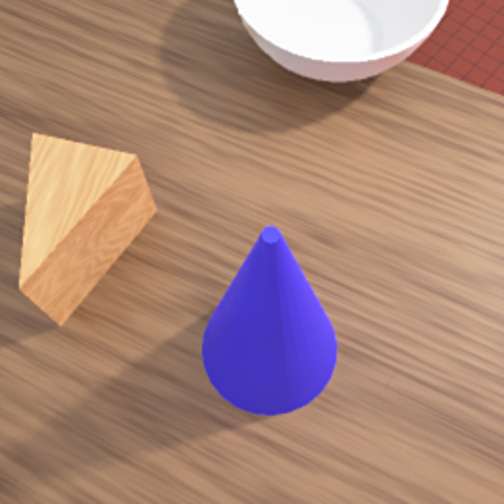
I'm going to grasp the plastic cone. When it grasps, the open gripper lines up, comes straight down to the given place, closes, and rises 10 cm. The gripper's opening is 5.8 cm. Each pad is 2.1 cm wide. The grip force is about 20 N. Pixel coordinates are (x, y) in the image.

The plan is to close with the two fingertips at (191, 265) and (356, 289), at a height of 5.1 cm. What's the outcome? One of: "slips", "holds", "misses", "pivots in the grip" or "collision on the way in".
holds
